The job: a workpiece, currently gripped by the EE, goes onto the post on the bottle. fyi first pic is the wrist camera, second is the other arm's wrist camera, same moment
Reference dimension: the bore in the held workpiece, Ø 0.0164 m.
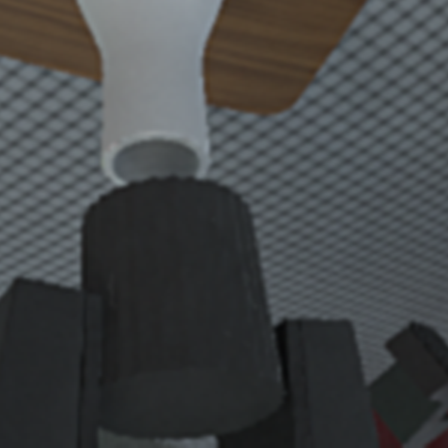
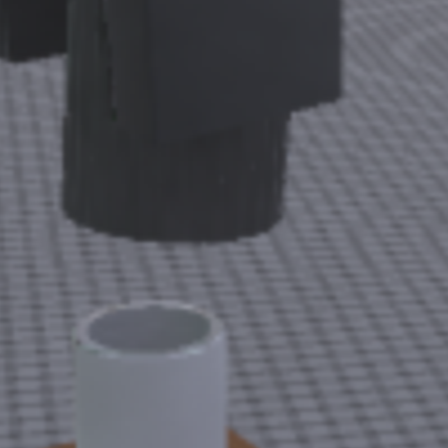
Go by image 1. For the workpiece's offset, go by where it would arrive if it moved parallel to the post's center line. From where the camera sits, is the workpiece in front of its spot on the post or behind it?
in front
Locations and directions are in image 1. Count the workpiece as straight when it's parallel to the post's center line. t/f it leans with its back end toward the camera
true
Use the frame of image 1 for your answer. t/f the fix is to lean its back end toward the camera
false
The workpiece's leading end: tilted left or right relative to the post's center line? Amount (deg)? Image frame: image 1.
1° left
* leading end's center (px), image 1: (167, 226)
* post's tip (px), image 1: (156, 165)
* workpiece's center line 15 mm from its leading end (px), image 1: (175, 327)
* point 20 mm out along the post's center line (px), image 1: (161, 291)
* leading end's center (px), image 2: (173, 210)
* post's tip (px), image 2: (149, 328)
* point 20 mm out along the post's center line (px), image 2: (146, 133)
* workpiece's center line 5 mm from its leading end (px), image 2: (175, 161)
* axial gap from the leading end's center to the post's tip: 12 mm
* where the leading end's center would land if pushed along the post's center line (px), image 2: (174, 322)
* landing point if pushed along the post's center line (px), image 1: (163, 154)
